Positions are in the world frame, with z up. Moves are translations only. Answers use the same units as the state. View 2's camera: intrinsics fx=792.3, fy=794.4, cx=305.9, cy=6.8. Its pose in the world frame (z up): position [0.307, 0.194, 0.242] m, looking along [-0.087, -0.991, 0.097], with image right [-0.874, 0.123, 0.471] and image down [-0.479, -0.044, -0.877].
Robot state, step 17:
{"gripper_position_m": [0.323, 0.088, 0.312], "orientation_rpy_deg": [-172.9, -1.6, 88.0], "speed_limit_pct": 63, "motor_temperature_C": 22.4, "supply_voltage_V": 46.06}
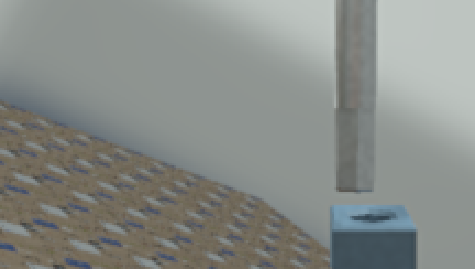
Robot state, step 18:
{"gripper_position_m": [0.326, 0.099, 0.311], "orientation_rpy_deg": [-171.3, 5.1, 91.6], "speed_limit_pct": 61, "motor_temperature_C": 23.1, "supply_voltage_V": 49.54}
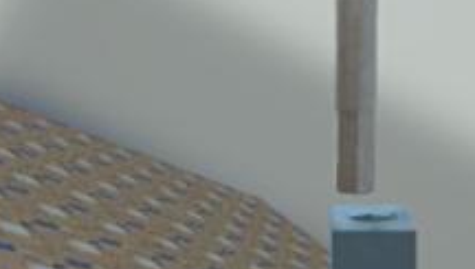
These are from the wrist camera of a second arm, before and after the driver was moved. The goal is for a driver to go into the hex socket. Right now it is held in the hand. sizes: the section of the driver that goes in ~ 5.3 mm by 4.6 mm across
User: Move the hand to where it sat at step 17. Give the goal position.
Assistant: [0.323, 0.088, 0.312]
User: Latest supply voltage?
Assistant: 49.54 V
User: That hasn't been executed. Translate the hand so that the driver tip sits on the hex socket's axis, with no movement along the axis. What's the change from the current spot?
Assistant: [-0.003, -0.004, 0.002]
